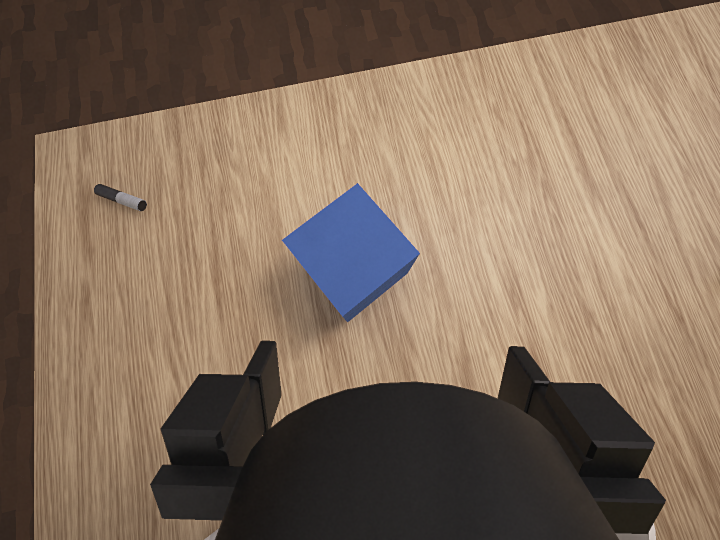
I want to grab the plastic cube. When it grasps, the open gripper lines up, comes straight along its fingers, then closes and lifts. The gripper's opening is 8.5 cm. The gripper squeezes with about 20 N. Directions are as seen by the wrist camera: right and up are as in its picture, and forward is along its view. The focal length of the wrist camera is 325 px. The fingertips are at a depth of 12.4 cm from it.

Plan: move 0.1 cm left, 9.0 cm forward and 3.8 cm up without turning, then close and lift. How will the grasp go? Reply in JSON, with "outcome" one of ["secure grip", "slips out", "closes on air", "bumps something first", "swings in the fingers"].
{"outcome": "bumps something first"}

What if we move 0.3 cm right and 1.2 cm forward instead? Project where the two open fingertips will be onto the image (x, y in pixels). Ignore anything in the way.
(292, 360) and (496, 365)

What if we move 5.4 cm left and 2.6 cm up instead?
(139, 301) and (360, 305)
